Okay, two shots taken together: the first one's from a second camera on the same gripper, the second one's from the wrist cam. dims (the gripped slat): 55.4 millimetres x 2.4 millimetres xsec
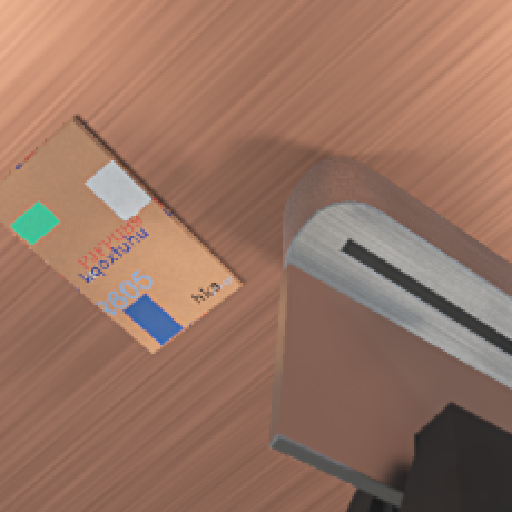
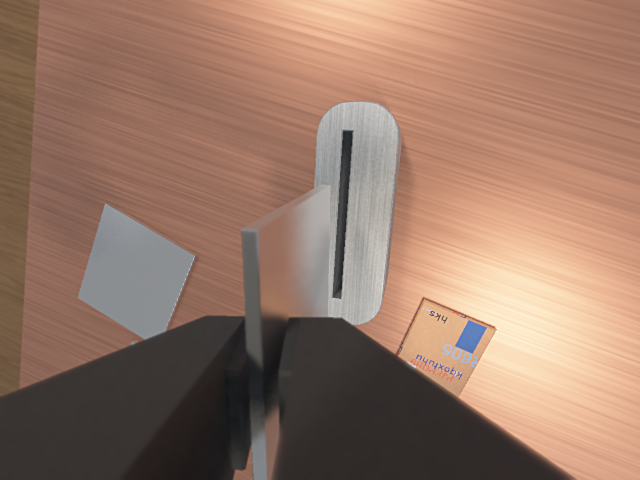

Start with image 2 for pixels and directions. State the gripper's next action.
Shift the gripped slat 14.0 mm toward the top of the picture. Then guide it straight in.
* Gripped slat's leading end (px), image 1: (413, 339)
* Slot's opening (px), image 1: (450, 310)
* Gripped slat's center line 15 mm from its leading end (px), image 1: (421, 383)
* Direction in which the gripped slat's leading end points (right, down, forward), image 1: [-0.11, -0.53, 0.84]
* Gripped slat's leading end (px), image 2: (324, 285)
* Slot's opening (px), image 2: (341, 219)
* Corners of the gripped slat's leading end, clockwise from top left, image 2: (321, 184), (330, 184), (326, 372), (319, 371)
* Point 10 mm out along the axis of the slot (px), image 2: (335, 225)
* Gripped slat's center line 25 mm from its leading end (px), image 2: (300, 328)
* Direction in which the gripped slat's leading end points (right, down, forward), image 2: [0.21, -0.27, 0.94]
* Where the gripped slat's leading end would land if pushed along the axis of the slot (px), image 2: (340, 260)
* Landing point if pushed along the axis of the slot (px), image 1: (398, 281)
